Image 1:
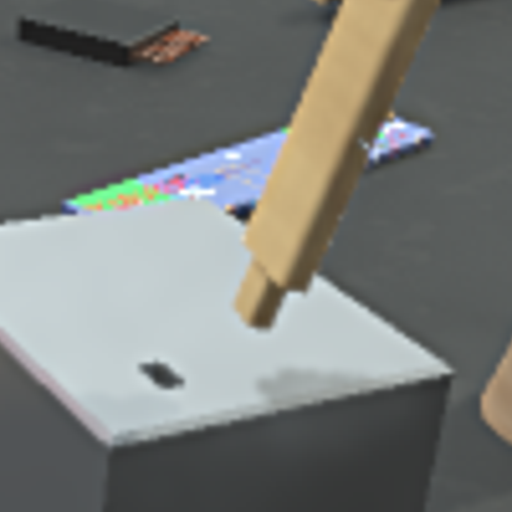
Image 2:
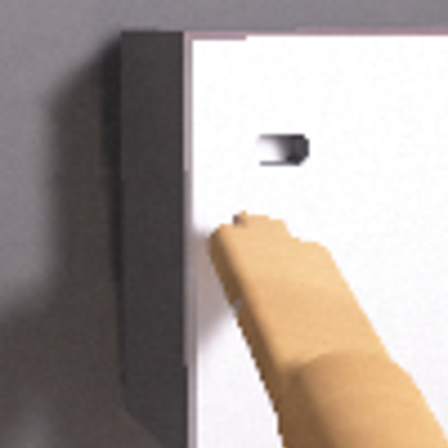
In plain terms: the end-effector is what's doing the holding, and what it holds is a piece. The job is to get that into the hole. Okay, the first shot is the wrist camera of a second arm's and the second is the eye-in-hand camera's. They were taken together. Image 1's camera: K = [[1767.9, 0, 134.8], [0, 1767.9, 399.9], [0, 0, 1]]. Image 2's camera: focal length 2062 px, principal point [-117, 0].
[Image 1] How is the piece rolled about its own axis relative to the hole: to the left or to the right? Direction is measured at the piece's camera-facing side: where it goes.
Left

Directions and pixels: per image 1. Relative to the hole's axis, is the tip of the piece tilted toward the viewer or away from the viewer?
Toward
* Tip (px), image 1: [251, 317]
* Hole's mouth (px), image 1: [161, 375]
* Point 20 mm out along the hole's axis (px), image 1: [185, 171]
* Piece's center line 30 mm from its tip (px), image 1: [387, 6]
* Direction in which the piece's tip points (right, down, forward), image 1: [-0.35, 0.84, 0.41]
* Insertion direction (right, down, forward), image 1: [-0.10, 0.87, 0.48]
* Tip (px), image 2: [257, 228]
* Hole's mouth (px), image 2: [281, 149]
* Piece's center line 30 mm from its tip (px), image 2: [332, 380]
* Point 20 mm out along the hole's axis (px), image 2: [354, 167]
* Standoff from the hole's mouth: 6.8 mm
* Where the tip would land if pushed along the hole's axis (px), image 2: [236, 220]
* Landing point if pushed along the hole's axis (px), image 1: [241, 383]

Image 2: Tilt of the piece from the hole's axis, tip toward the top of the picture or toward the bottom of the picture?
Up

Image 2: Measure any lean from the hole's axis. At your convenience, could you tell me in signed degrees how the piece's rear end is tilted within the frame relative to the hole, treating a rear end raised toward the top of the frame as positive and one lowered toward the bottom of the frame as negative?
-15°
